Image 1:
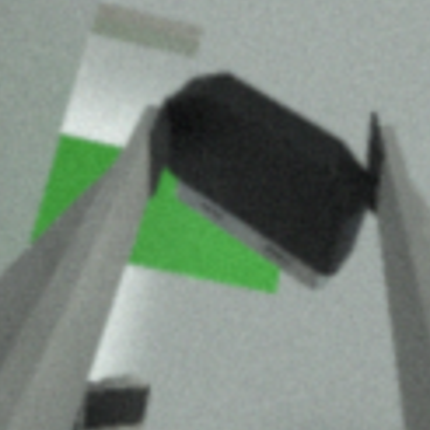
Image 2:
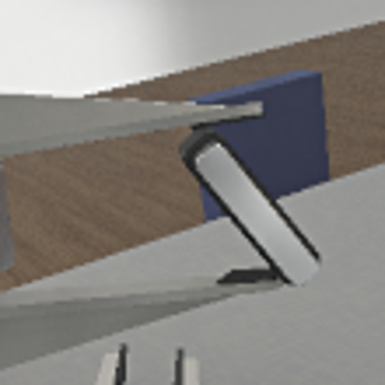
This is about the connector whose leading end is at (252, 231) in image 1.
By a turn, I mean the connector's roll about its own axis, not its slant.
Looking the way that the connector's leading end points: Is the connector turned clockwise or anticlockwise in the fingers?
clockwise
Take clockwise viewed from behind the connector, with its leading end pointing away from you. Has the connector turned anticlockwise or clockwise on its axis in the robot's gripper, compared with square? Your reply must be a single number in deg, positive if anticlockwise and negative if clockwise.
-31.0
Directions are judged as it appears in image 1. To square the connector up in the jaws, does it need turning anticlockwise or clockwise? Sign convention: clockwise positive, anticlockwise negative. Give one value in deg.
-31.0
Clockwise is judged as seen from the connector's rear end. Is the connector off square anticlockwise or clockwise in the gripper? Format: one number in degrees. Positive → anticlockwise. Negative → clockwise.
-31.0
